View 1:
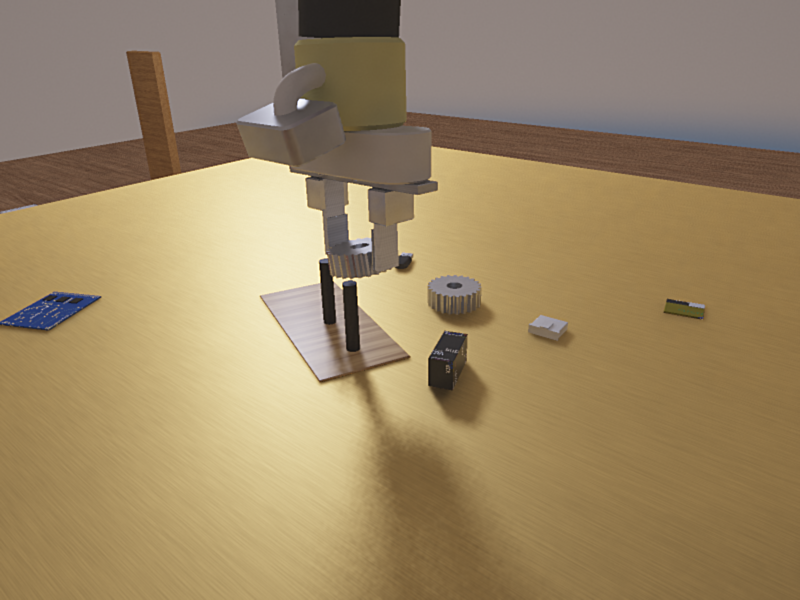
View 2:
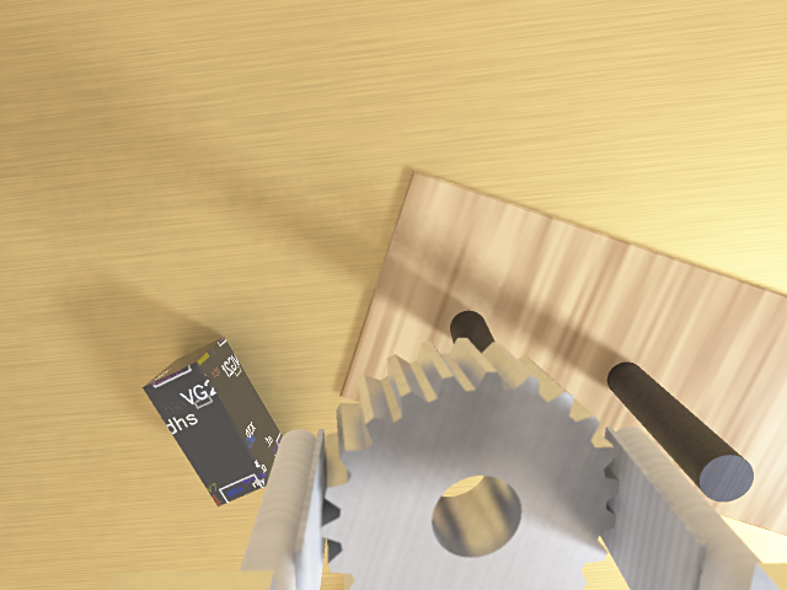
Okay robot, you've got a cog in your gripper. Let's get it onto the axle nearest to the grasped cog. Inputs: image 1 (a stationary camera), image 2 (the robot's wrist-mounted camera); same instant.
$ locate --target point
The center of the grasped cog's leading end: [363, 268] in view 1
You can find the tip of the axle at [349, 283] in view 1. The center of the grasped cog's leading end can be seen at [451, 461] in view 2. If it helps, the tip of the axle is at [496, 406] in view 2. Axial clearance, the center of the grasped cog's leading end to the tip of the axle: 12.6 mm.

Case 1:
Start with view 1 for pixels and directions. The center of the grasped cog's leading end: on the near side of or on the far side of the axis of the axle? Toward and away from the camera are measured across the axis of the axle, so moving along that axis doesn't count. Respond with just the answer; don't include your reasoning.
Near side
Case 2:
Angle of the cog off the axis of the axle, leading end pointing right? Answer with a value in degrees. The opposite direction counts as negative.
6
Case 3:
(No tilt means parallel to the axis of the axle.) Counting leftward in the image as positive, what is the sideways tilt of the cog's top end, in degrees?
6°
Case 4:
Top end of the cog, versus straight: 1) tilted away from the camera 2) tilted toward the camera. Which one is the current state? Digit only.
1
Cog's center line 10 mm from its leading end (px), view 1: [361, 255]
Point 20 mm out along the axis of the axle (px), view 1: [348, 257]
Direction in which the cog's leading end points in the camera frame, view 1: [0.14, 0.93, 0.33]
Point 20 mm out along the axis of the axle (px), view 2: [514, 456]
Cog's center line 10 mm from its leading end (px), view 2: [465, 492]
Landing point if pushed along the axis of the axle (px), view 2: [447, 429]
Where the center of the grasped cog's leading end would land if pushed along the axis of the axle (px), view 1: [364, 284]
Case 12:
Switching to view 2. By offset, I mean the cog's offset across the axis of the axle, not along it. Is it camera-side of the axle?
No.
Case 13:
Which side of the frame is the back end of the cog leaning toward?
Right
